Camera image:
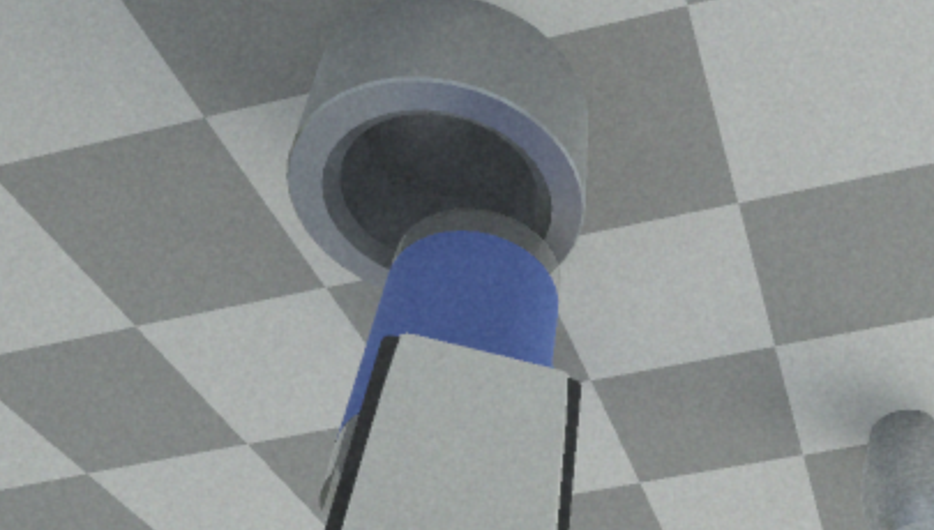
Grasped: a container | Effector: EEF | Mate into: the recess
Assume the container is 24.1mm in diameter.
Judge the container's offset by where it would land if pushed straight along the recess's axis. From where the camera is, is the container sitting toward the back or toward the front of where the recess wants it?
back
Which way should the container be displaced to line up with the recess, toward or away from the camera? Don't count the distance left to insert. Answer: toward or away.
toward
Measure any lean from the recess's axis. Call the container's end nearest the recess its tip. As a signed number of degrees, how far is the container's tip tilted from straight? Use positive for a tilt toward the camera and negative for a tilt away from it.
-4.4°
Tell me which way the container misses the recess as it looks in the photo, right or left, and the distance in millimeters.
Right, 7.0 millimeters
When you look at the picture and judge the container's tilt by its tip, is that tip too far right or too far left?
The tip is too far right.
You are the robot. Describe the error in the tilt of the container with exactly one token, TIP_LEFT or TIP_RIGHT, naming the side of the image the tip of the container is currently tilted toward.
TIP_RIGHT
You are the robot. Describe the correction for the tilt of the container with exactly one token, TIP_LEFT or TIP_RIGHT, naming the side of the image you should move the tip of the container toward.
TIP_LEFT
